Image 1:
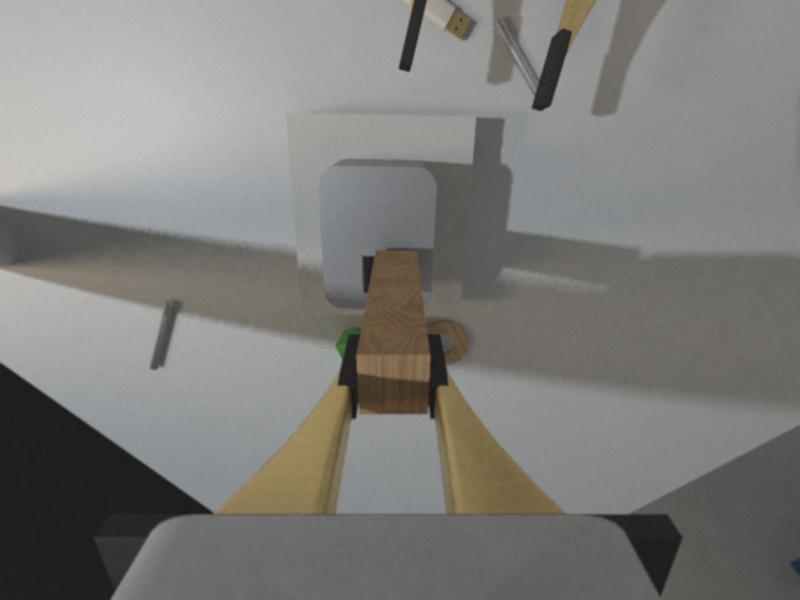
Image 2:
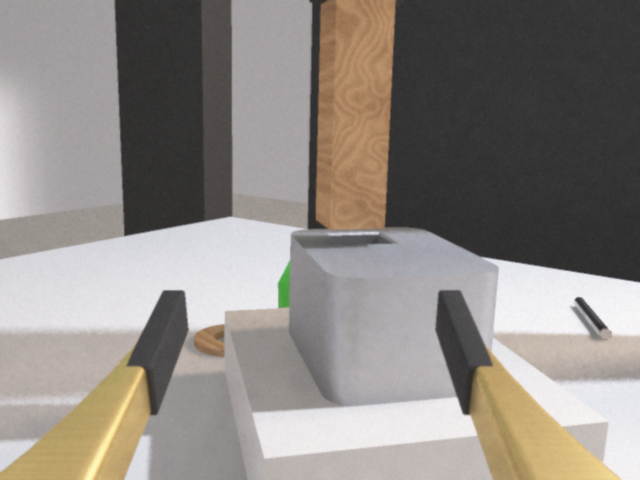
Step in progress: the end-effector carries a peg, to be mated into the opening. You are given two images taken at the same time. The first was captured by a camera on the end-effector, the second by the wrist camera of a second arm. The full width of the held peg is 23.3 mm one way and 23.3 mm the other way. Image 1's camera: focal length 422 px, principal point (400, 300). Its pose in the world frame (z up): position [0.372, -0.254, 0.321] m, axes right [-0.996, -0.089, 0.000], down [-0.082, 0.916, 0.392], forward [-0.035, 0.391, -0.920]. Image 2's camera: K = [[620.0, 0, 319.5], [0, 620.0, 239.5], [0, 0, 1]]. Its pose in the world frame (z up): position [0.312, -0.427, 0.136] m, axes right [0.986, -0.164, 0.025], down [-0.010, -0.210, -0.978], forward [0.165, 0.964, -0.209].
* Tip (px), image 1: (396, 270)
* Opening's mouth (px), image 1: (383, 275)
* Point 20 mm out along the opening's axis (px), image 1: (381, 288)
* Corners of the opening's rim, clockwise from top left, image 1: (363, 256), (403, 257), (402, 294), (364, 293)
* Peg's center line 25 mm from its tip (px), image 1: (395, 285)
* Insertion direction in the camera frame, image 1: [0.00, -0.39, 0.92]
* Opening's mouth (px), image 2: (361, 238)
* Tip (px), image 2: (349, 223)
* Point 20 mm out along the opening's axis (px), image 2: (363, 192)
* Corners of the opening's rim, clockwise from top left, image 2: (328, 233), (378, 232), (396, 243), (342, 244)
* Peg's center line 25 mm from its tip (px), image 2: (351, 164)
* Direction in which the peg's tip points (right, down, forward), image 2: [-0.03, 0.98, 0.21]
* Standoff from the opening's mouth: 8 mm
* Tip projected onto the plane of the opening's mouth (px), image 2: (348, 241)
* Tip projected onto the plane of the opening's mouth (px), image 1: (396, 265)
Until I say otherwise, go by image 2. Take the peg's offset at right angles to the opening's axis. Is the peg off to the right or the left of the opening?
It's off to the left.
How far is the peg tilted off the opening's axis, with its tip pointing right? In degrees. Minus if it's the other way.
0
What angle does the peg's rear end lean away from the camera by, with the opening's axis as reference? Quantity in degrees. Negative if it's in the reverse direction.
0
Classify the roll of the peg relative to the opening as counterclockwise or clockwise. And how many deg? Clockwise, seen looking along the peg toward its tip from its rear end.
1° counterclockwise
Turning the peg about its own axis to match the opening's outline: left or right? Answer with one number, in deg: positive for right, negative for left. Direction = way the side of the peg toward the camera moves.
-1
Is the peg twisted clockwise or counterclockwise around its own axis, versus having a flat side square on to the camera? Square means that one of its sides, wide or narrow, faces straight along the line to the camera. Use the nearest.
Counterclockwise
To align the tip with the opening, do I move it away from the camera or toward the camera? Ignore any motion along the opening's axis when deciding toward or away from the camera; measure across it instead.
Away
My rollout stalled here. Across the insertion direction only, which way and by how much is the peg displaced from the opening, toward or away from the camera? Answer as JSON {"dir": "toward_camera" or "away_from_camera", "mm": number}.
{"dir": "toward_camera", "mm": 9}
